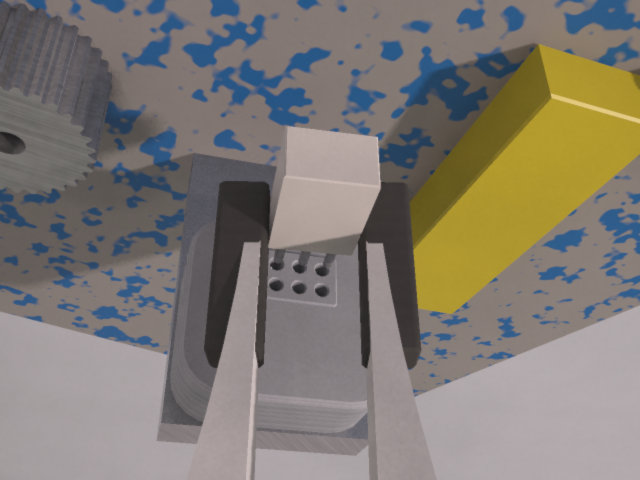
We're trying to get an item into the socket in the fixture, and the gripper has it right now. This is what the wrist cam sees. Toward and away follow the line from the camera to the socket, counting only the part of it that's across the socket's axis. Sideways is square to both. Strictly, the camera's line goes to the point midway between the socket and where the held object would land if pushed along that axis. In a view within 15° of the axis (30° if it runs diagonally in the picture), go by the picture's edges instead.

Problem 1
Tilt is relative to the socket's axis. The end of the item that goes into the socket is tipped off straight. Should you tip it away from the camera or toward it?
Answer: toward
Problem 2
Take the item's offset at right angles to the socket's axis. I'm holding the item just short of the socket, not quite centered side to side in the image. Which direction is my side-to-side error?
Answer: Leftward.
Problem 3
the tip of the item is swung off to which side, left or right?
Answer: right
